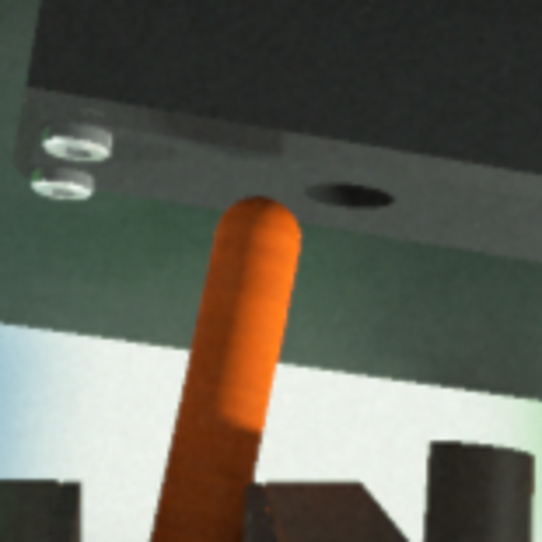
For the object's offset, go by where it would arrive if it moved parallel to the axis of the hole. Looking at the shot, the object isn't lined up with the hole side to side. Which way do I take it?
Right
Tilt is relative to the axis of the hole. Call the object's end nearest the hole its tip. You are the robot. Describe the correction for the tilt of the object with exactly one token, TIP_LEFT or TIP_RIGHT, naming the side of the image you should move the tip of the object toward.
TIP_LEFT
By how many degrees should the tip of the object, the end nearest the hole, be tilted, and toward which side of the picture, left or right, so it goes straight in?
6° to the left
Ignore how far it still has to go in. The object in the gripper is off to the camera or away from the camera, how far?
To the camera, 11.2 mm.
